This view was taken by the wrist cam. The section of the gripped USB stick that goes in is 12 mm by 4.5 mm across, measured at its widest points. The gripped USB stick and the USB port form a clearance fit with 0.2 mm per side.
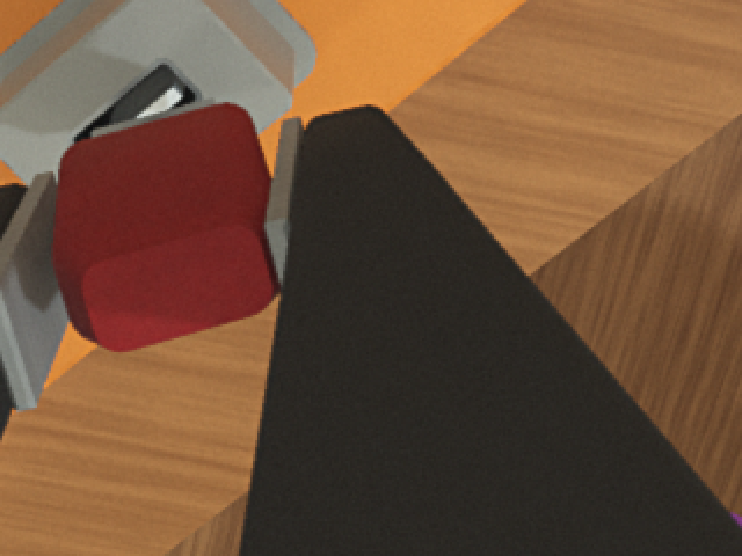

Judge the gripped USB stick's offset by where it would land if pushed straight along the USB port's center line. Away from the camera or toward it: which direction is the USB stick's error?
Toward the camera.
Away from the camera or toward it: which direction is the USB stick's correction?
Away from the camera.
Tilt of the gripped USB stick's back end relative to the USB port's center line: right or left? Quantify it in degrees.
5° right
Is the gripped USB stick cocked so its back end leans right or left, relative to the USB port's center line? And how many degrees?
5° right
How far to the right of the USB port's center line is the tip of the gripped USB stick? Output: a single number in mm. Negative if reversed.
+2.7
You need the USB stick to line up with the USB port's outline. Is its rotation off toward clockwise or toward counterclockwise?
It's off toward clockwise.
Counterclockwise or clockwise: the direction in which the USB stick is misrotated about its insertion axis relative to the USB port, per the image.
clockwise
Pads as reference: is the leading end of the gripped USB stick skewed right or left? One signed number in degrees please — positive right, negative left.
-9
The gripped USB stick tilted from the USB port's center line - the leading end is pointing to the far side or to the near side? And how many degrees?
9° to the far side
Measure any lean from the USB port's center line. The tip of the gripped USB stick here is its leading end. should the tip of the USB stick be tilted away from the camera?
no
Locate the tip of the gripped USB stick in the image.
(159, 135)
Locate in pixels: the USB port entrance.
(134, 118)
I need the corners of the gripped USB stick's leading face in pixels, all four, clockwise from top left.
(91, 129), (214, 96), (226, 140), (104, 174)
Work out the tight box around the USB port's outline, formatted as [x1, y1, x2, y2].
[70, 61, 198, 174]
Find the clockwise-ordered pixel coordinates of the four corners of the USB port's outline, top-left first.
(70, 139), (163, 61), (198, 97), (105, 174)
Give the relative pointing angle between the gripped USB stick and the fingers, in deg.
9
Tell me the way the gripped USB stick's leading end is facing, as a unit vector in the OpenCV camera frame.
[-0.15, -0.20, 0.97]
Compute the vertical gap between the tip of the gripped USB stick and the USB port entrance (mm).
5.2
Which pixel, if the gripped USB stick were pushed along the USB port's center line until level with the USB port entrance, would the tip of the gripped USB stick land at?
(164, 114)
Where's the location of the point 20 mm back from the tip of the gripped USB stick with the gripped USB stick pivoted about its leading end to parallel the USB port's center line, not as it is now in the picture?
(135, 226)
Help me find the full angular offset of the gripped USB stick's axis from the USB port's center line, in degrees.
11
